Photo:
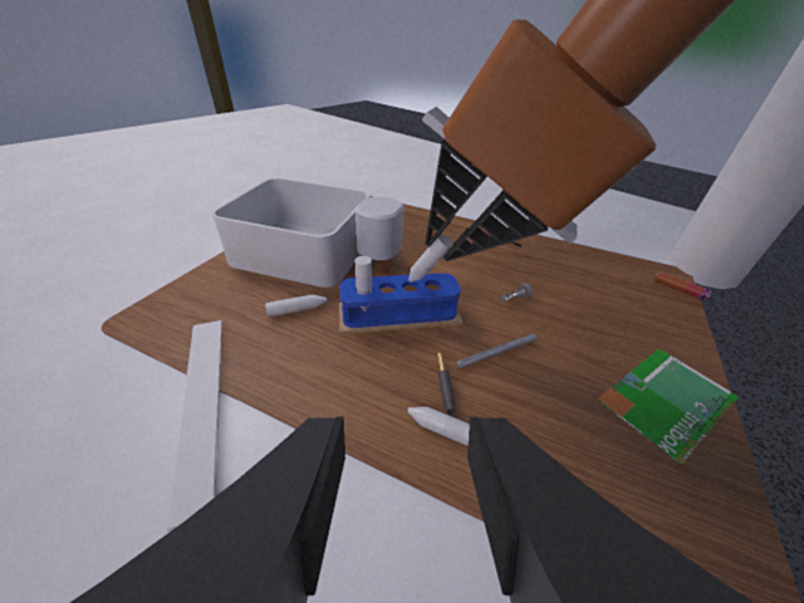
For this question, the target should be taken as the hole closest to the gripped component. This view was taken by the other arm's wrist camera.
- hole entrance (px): (410, 286)
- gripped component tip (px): (410, 280)
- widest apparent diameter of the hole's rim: 17 px
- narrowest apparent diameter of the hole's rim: 10 px
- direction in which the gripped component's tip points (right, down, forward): [-0.49, 0.54, 0.68]
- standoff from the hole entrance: 4.4 mm
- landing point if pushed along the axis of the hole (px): (410, 285)

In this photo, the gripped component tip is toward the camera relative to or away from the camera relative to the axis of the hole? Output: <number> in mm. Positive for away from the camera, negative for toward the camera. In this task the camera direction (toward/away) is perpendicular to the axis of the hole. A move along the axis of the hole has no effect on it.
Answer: 1.4

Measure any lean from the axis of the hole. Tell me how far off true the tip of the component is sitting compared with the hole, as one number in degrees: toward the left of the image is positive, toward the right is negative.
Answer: 28°

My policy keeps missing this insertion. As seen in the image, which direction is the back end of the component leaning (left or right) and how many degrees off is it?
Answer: Right, 28 degrees

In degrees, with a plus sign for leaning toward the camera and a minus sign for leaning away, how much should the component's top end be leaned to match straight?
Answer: -11°
